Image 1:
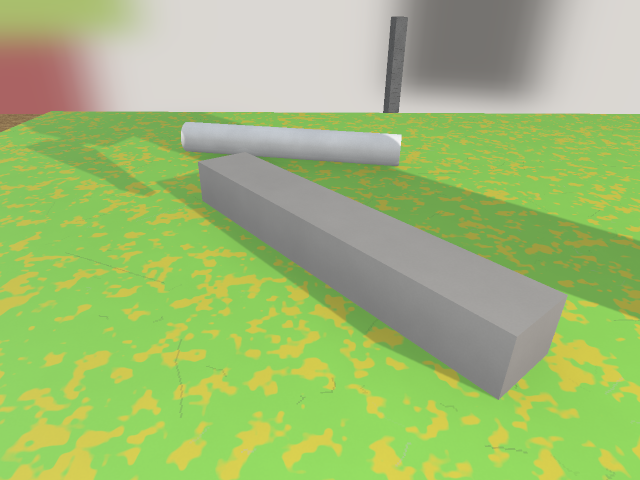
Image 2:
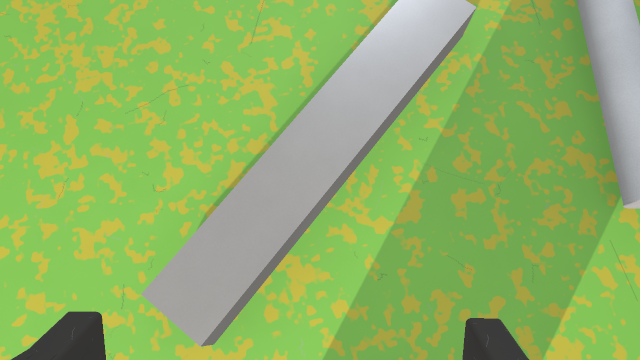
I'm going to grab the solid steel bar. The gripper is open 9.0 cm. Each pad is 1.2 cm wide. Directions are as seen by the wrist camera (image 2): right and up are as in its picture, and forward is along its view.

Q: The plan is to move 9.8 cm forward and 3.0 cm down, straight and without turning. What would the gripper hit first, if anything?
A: Nothing

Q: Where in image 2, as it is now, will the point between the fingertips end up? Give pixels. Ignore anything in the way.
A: (300, 334)

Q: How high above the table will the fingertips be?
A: 4.4 cm

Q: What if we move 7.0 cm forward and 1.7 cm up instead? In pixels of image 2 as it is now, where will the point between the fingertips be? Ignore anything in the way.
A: (297, 238)
